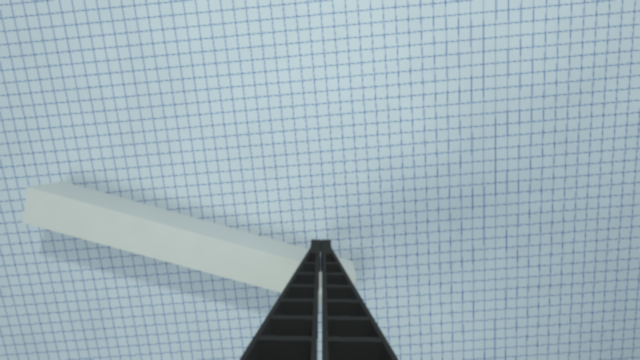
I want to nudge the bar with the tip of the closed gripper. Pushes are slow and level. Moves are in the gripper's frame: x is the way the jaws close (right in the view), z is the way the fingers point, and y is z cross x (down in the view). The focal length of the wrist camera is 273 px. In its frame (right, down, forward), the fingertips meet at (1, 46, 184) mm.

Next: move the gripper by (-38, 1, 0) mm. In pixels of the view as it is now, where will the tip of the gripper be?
(264, 248)

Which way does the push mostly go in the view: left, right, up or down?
left

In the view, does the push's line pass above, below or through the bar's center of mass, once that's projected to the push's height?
Through it

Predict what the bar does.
It slides along with almost no turn.
